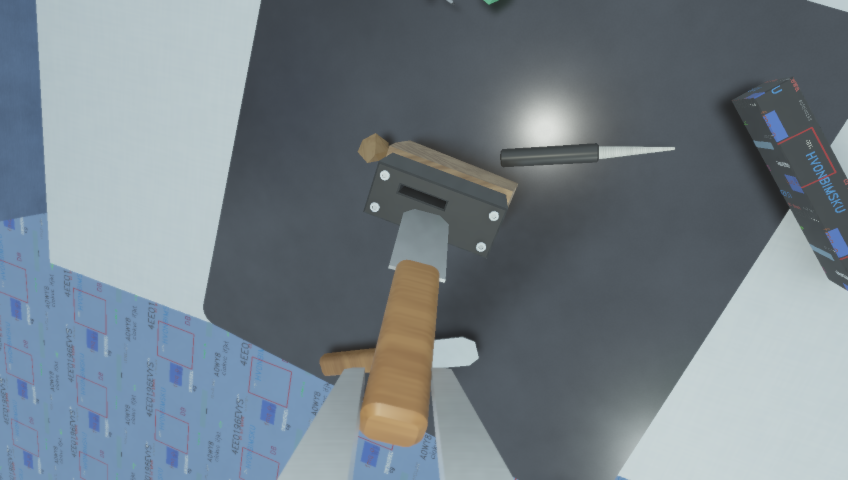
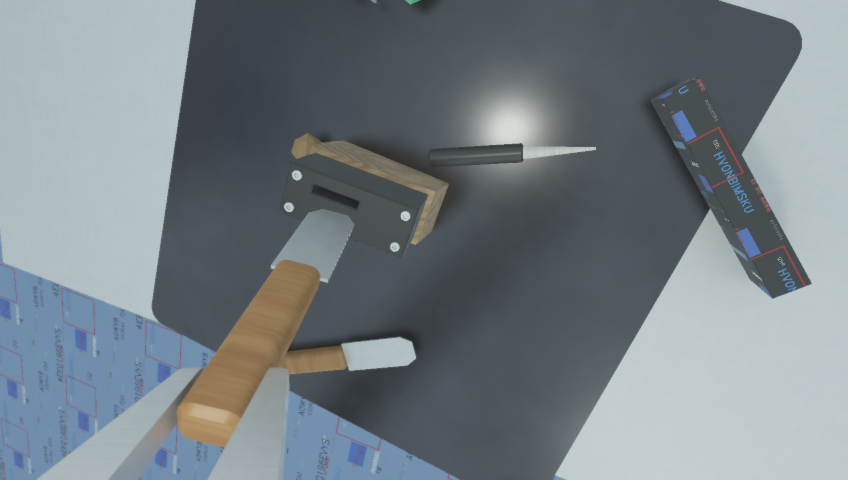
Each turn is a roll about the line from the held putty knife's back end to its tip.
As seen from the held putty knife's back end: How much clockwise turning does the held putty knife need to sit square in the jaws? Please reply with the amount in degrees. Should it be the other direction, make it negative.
-12.2
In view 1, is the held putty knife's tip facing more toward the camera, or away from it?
Away
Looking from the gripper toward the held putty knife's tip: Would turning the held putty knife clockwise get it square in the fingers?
No
